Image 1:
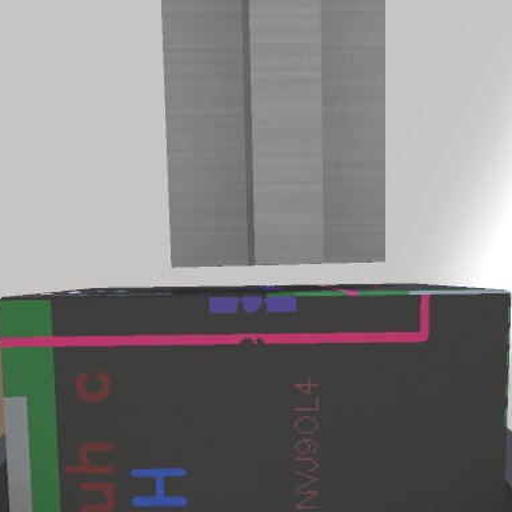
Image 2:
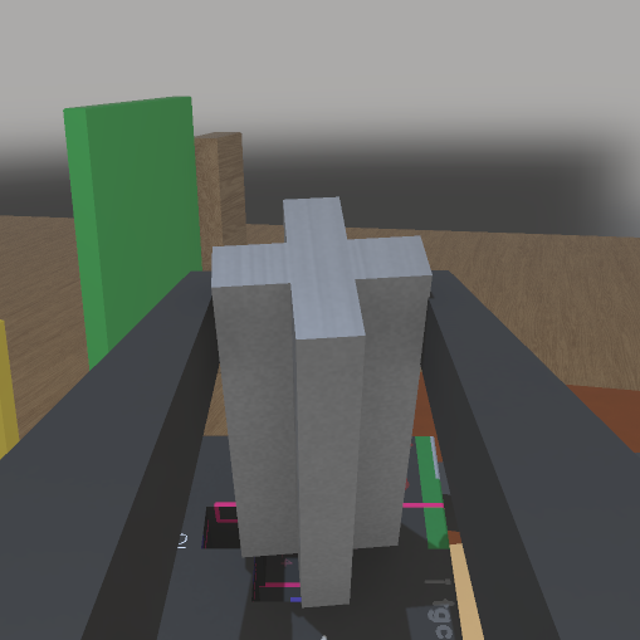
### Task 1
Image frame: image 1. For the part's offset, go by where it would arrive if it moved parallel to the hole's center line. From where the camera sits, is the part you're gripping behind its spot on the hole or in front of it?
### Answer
In front
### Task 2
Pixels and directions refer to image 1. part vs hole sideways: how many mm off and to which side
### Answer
2.1 mm, left
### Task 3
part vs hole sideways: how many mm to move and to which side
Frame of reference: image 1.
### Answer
2.1 mm, right
